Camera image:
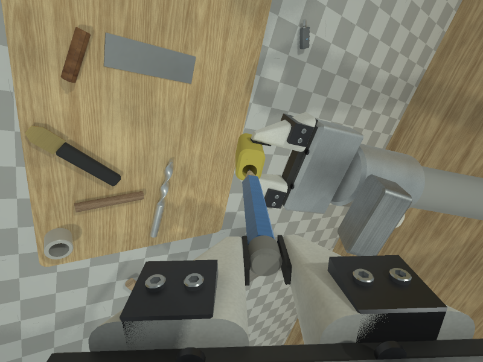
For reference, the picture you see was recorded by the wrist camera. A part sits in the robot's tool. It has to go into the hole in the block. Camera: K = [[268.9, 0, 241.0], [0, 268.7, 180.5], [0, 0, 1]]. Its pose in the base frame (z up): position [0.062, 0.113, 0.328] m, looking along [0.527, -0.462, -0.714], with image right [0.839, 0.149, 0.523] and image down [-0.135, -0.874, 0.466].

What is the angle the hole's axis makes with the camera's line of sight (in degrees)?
26

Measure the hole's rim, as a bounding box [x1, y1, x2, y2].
[242, 164, 257, 178]

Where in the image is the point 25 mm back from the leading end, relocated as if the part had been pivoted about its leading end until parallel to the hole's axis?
(251, 189)

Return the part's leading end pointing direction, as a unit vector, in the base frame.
[0.52, -0.13, -0.85]

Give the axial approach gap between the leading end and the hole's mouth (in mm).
36

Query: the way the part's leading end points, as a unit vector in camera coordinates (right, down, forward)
[-0.03, -0.36, 0.93]

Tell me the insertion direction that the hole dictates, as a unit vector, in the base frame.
[0.51, 0.00, -0.86]

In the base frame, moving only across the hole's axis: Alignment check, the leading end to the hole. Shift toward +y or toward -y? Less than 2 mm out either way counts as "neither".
-y

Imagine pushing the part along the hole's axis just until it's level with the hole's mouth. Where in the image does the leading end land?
(246, 149)

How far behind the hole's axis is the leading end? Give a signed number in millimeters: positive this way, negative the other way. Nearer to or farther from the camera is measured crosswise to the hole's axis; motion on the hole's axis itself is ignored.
-19

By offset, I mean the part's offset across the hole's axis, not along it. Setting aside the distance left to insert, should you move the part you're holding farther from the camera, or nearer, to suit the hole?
Farther

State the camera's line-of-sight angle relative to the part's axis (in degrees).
19

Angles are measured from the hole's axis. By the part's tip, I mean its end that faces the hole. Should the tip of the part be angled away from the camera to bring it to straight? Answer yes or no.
no

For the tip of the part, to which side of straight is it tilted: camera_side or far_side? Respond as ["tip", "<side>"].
["tip", "far_side"]

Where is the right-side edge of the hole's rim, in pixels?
(257, 170)

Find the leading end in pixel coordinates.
(249, 169)

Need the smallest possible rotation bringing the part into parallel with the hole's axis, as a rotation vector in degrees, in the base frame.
[6, 1, 4]
